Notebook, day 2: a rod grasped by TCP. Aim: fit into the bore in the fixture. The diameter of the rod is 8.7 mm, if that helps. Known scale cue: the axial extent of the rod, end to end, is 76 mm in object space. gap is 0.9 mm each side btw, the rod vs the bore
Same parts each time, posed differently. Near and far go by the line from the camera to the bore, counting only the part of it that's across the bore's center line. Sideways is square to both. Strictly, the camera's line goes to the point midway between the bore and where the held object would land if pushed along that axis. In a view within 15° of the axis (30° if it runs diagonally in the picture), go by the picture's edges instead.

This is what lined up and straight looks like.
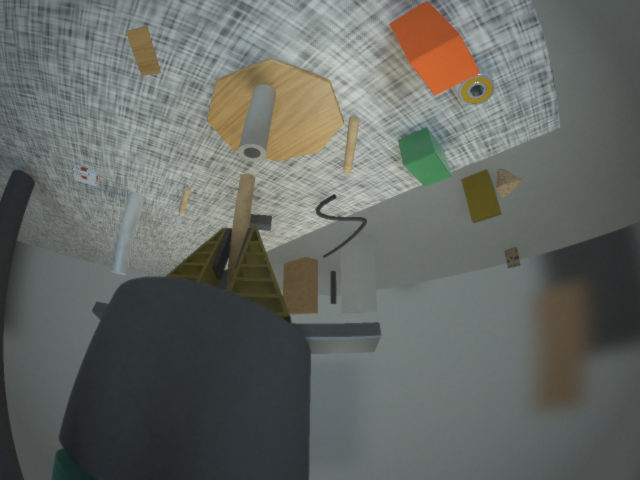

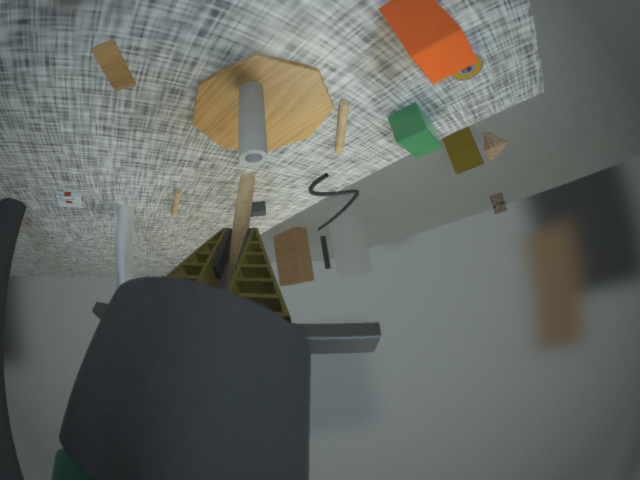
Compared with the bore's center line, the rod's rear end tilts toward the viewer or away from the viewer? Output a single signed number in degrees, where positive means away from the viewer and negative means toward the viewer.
-5.9
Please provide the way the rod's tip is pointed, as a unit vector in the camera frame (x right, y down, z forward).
[0.00, -0.94, 0.34]
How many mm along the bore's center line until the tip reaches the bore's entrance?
11 mm

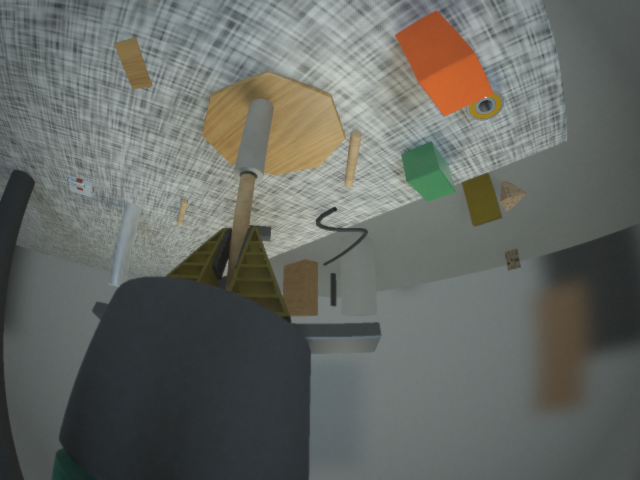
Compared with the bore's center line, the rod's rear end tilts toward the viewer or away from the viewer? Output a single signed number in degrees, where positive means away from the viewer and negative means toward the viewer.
-0.1
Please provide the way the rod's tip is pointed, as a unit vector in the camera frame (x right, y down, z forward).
[0.00, -0.94, 0.34]
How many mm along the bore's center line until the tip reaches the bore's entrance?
0 mm

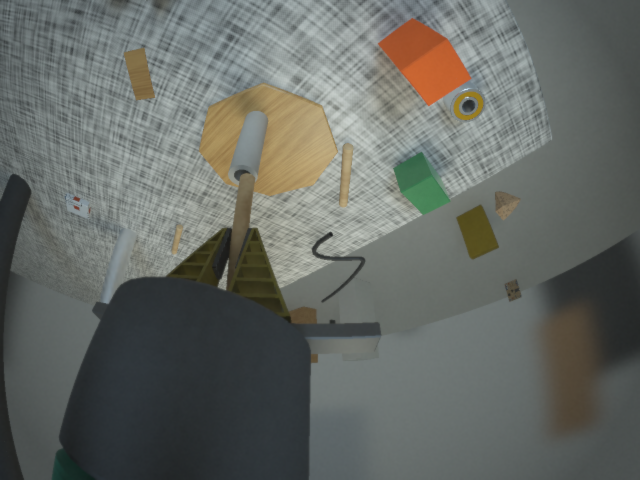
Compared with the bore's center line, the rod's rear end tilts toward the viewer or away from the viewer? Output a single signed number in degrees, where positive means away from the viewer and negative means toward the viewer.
11.2
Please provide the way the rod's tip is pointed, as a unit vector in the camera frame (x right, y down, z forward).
[0.00, -0.94, 0.34]
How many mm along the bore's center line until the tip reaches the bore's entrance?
1 mm

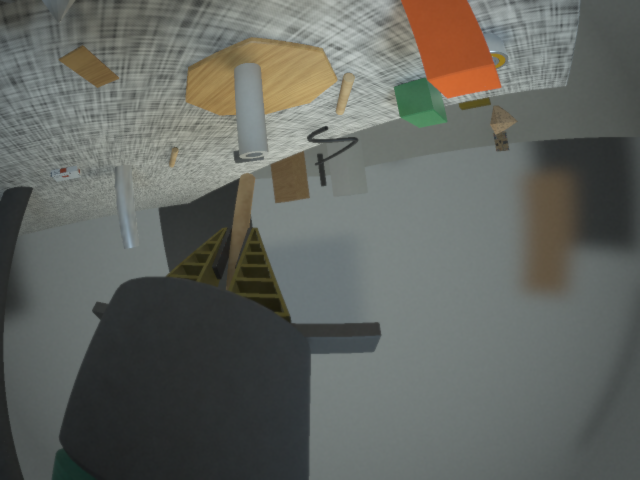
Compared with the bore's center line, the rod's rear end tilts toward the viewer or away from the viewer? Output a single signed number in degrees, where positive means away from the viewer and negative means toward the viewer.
-25.4
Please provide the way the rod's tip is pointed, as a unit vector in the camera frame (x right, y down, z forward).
[0.00, -0.94, 0.34]
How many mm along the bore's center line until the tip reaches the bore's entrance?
12 mm

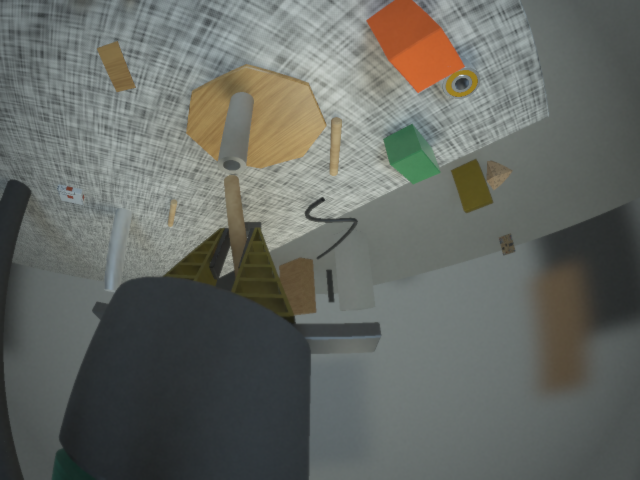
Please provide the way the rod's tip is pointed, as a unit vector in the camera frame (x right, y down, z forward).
[-0.24, -0.92, 0.31]
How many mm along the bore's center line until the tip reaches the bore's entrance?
8 mm
